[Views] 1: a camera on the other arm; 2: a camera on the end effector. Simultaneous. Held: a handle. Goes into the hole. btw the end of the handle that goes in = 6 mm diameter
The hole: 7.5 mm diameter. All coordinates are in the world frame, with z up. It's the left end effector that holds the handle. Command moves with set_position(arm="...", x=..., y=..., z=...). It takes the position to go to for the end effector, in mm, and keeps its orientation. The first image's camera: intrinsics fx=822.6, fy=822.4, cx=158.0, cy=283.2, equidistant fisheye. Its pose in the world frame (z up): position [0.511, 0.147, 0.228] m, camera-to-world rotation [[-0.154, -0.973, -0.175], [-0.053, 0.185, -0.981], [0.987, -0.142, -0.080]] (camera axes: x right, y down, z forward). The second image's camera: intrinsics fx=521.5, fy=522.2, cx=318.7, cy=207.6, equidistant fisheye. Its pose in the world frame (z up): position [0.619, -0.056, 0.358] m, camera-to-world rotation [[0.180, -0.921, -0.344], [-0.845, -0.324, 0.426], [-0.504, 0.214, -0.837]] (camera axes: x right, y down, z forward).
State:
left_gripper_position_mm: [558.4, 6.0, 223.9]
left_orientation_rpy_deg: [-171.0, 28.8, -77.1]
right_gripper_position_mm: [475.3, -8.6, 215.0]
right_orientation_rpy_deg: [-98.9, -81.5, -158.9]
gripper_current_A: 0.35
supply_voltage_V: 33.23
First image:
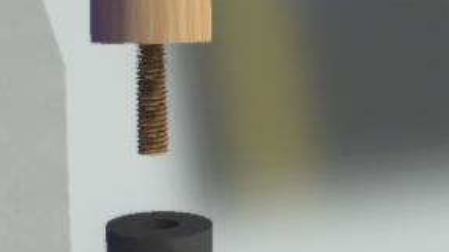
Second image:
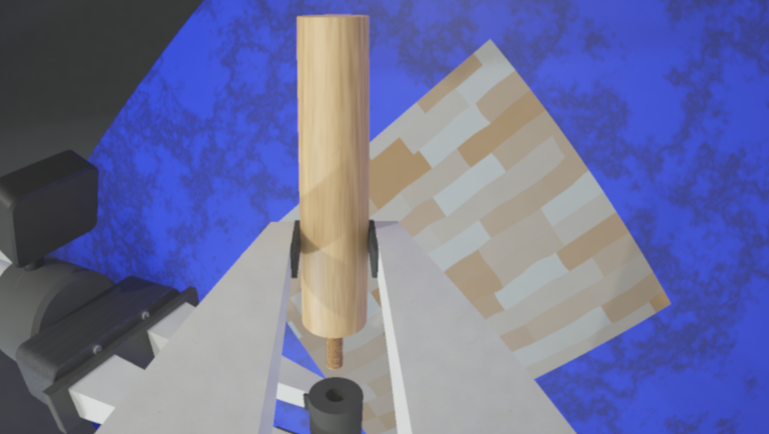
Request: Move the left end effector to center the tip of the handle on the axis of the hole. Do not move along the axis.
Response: set_position(arm="left", x=558.4, y=5.0, z=224.7)
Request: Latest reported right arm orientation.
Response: [-98.9, -81.5, -158.9]
